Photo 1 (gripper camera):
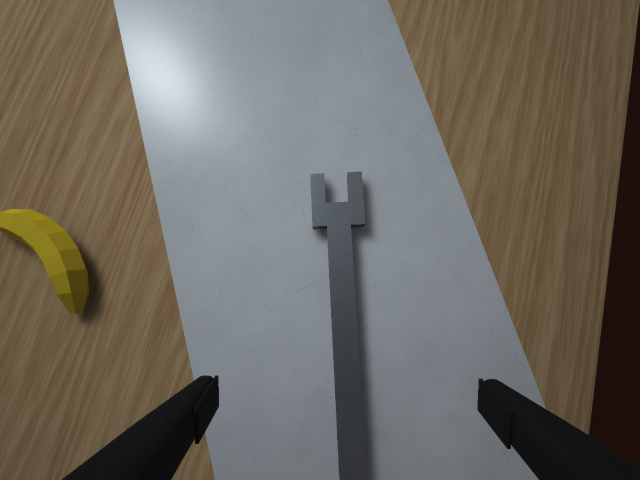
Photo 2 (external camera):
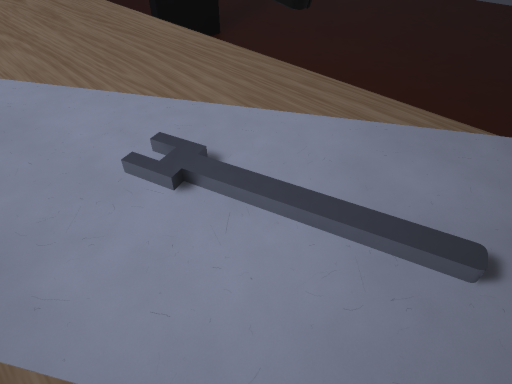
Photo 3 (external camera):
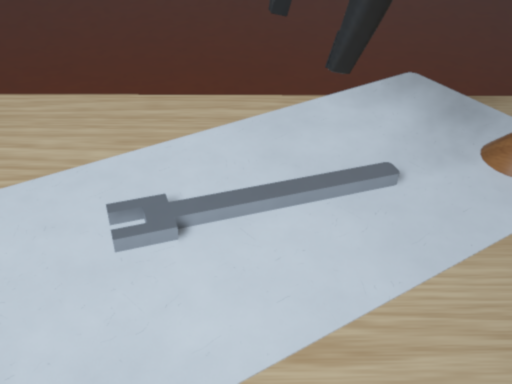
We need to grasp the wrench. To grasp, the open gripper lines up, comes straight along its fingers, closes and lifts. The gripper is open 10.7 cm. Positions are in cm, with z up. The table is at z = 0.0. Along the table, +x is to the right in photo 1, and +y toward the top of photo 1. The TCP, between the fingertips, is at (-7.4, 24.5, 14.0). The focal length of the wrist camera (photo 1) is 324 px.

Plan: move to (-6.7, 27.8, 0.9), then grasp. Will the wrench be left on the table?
No
